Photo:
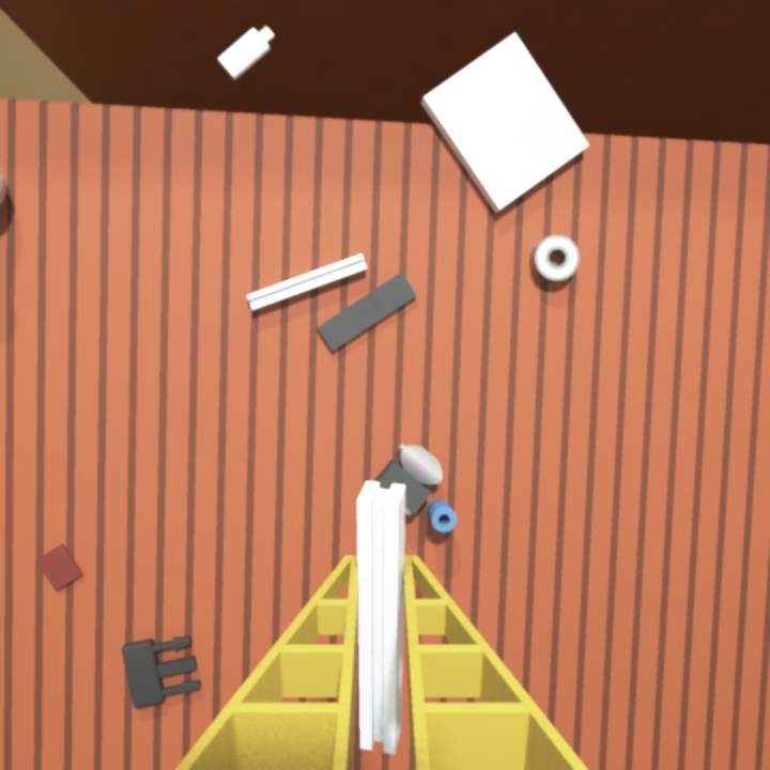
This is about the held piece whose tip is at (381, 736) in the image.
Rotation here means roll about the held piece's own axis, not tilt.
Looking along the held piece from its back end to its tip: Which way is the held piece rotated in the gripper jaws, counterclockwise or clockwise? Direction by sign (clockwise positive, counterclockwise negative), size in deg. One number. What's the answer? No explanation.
12

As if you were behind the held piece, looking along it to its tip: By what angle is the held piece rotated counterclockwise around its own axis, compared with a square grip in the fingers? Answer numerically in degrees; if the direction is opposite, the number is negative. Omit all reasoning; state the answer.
-12

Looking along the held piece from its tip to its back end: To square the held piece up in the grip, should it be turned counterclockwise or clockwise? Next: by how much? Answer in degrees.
clockwise, 12°
